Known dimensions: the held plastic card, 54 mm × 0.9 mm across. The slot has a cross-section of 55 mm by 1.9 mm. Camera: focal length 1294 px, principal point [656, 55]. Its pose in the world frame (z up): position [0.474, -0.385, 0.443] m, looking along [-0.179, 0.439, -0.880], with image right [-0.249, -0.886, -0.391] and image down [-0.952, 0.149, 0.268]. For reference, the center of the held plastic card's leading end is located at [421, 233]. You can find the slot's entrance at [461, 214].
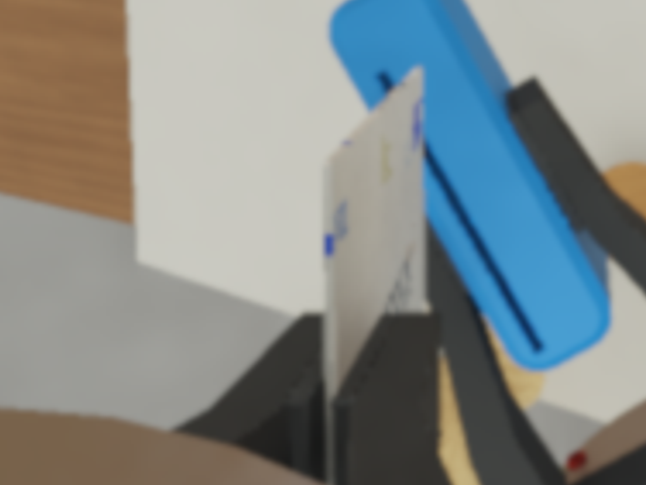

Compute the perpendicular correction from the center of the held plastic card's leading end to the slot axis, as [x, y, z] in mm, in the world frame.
[-0.7, -4.7, -2.5]

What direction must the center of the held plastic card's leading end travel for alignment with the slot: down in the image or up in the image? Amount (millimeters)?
up, 0.7 mm

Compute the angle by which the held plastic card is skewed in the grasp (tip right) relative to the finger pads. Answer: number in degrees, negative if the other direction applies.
-3.3

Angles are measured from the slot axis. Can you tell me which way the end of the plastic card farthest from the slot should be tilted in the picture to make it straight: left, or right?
Left

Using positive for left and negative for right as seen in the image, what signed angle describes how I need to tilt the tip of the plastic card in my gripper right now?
-1.5°

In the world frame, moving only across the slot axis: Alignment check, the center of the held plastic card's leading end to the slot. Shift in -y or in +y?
-y

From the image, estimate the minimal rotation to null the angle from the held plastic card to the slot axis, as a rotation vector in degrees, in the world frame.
[-1, 2, 1]

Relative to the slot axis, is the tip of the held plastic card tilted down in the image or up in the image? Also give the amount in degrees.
up, 1.5 degrees

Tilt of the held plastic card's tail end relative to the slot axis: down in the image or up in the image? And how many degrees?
down, 1.5 degrees

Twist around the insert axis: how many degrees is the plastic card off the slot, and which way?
29.2°, clockwise

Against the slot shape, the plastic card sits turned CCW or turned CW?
CW
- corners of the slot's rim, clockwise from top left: [377, 78], [387, 73], [543, 346], [534, 352]
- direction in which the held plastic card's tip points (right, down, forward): [-0.08, -0.10, 0.99]
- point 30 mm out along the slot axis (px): [441, 253]

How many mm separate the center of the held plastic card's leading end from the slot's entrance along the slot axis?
Hard to tell from nearly end-on: roughly 0 to 16 mm. A look from the side would help.
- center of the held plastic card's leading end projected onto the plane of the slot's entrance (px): [430, 218]
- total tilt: 2.1 degrees
